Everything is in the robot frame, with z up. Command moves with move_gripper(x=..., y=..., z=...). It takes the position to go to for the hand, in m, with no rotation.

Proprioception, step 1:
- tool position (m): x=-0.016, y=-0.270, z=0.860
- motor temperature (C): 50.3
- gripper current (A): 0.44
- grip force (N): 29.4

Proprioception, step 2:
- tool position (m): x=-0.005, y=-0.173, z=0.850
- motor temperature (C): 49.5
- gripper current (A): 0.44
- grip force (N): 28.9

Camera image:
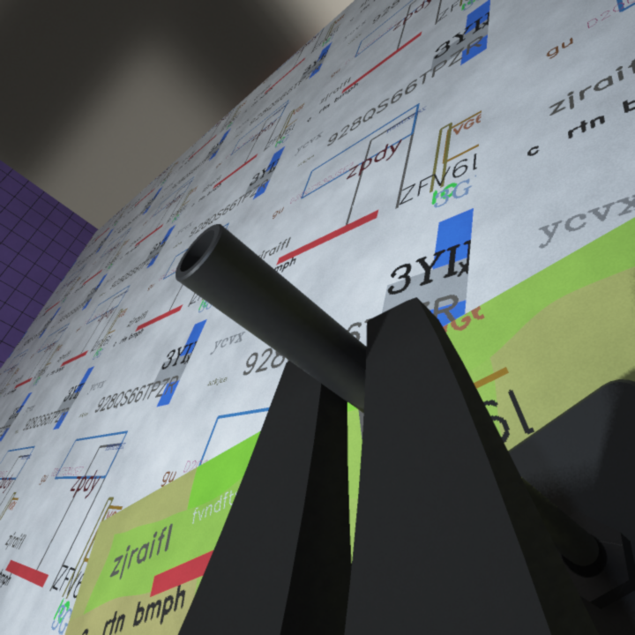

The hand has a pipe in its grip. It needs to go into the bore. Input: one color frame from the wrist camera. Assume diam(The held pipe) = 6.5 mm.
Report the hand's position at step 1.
x=-0.016, y=-0.270, z=0.860
